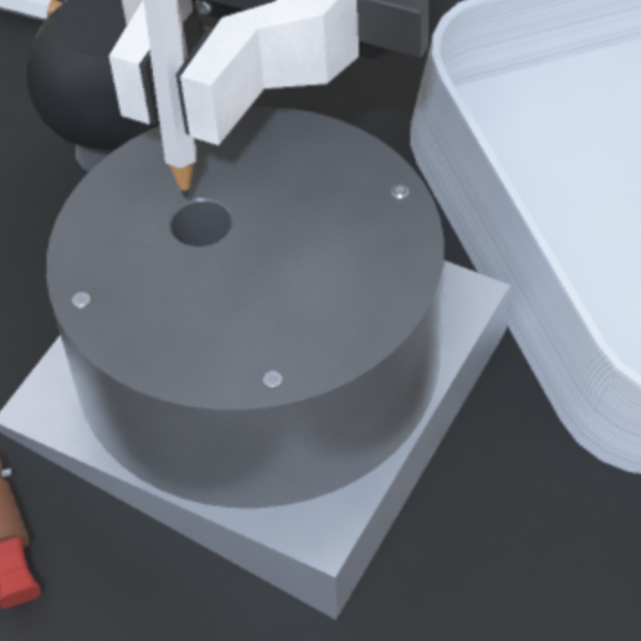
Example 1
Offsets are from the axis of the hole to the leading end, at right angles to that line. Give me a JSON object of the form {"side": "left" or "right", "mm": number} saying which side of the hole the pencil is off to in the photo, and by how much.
{"side": "left", "mm": 3}
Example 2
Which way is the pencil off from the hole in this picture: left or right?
left
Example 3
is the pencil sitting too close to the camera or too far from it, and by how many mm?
too far from the camera, 3 mm
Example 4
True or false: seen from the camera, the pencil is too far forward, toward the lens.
False
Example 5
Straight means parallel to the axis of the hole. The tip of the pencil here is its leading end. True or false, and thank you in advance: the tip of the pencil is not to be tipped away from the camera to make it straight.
False
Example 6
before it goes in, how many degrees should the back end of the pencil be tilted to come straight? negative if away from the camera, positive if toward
+2°
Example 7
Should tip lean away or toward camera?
away
